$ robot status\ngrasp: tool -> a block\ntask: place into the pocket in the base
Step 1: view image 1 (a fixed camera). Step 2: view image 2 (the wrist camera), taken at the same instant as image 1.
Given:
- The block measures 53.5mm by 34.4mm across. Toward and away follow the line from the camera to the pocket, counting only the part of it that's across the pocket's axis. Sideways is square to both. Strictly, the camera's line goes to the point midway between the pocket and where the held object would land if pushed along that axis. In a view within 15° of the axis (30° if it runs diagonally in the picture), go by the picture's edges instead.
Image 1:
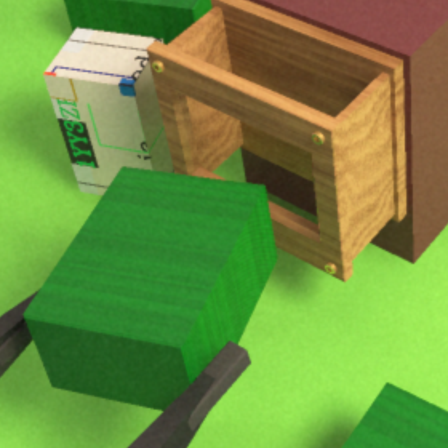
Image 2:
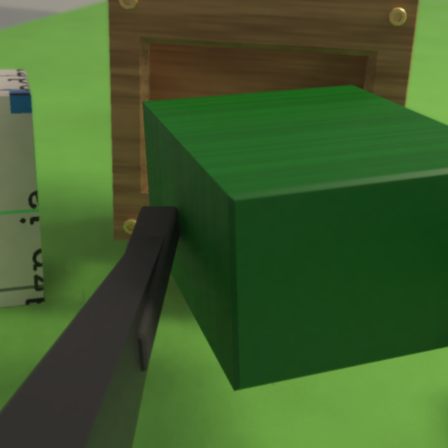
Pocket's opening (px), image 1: [245, 165]
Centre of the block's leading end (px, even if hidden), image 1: [201, 211]
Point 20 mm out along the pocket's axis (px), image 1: [209, 199]
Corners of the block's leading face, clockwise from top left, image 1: [125, 166], [264, 185], [276, 255], [144, 234]
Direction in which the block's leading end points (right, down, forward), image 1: [0.33, -0.63, 0.70]
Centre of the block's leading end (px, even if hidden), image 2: [252, 159]
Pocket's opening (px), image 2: [254, 124]
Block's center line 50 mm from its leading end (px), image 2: [331, 228]
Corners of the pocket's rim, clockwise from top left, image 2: [146, 44], [369, 57], [354, 198], [147, 187]
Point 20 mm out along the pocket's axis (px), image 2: [253, 146]
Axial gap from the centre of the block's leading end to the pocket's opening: 24.8 mm
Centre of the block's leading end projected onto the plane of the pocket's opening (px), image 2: [254, 130]
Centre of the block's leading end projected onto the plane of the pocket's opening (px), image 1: [245, 169]
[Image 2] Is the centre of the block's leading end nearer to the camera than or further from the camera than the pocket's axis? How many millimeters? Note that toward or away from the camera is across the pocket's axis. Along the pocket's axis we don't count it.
Further, 1.9 mm
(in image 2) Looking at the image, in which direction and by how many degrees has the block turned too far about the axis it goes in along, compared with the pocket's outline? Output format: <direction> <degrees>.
counterclockwise 3
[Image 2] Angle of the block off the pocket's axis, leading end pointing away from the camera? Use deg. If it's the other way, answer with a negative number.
5
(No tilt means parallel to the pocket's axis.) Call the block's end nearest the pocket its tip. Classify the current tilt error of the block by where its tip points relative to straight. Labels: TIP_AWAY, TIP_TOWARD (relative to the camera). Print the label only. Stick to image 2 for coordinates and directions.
TIP_AWAY
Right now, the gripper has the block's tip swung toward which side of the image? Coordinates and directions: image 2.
Left
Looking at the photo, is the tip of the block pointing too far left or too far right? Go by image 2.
It's pointing too far left.
